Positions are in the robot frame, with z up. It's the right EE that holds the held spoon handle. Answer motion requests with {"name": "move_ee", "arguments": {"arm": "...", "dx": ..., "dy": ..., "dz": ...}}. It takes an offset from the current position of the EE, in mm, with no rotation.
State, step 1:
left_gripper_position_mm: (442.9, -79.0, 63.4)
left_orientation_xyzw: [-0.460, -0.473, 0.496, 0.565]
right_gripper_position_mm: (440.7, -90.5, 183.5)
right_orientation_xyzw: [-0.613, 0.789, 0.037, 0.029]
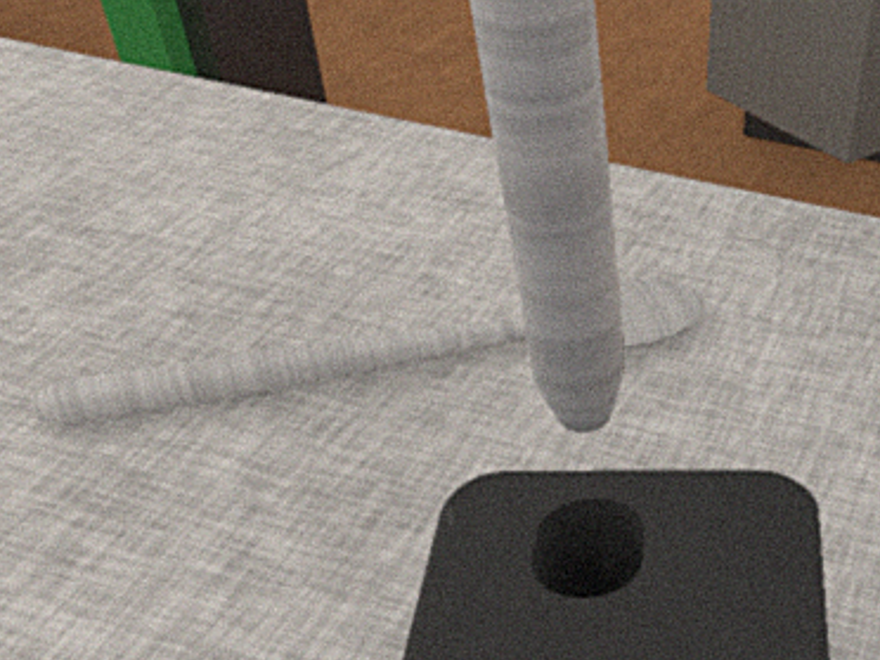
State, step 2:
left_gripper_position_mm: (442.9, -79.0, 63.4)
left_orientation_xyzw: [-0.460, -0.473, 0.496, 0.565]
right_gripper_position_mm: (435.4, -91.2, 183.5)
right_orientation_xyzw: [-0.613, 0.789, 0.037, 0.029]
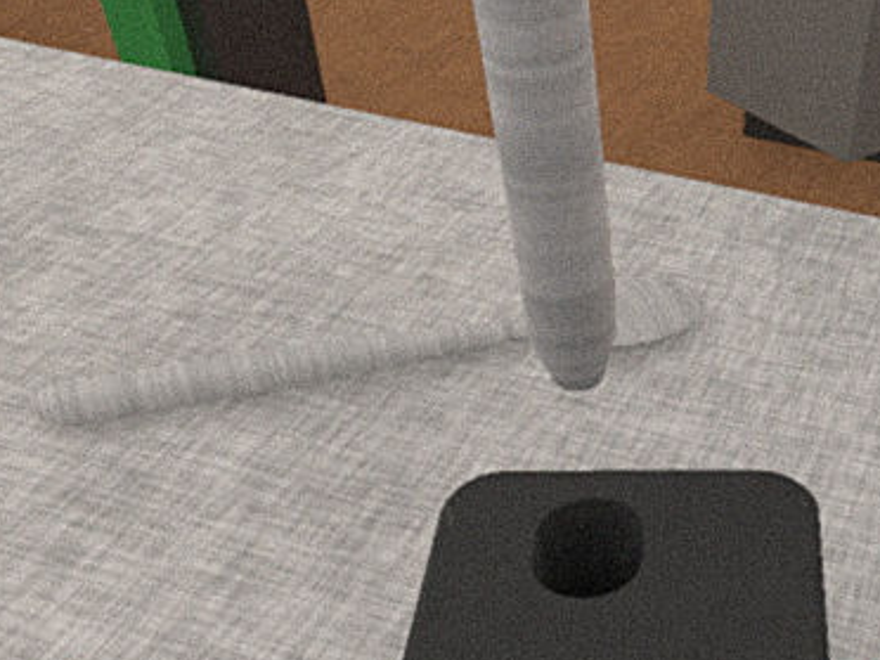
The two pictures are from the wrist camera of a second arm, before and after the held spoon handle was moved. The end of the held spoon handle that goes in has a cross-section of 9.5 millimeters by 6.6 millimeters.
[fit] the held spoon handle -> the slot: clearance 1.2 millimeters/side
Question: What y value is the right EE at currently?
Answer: -91.2 mm
